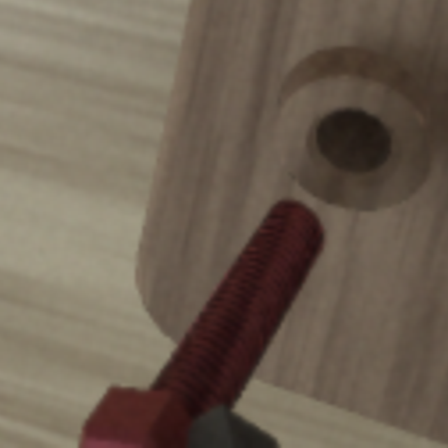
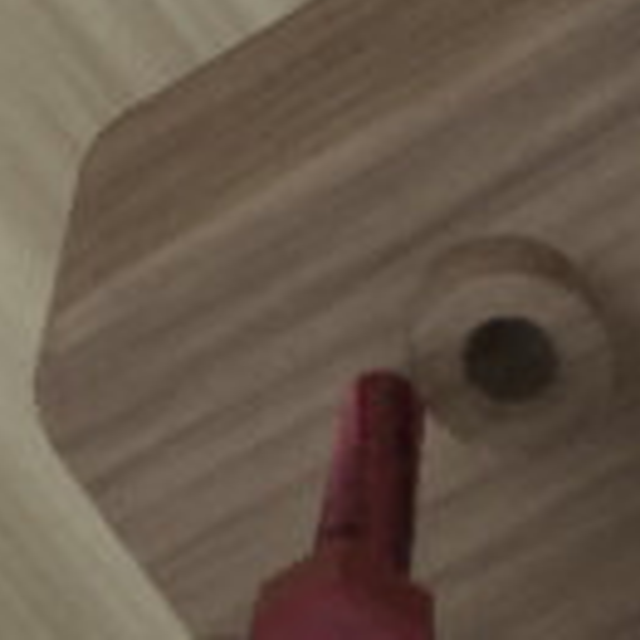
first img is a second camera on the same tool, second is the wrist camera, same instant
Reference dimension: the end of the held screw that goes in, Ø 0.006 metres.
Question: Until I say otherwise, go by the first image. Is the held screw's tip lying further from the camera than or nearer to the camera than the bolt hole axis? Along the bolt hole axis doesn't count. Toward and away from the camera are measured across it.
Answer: further

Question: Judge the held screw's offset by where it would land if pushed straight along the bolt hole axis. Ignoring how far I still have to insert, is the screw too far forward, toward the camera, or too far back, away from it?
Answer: It's too far back.

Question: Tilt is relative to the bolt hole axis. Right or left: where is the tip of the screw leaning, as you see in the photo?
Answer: right

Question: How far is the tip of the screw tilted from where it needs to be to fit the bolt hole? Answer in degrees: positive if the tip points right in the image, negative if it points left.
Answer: +17°

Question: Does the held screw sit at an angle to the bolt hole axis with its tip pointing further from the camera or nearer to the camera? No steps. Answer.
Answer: further
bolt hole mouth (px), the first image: (353, 147)
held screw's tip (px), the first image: (296, 228)
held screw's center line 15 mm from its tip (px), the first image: (237, 324)
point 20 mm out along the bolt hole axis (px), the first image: (355, 319)
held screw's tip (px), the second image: (384, 410)
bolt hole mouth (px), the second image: (512, 369)
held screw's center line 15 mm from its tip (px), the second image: (369, 508)
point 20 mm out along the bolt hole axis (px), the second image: (556, 602)
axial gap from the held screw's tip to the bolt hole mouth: 2 mm
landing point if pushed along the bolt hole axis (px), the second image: (383, 389)
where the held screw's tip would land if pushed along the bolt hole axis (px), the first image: (297, 212)

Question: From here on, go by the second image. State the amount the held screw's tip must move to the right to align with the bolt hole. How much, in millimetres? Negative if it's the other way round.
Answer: +10

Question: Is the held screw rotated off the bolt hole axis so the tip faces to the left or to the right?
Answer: right

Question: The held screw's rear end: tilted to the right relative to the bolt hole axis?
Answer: no
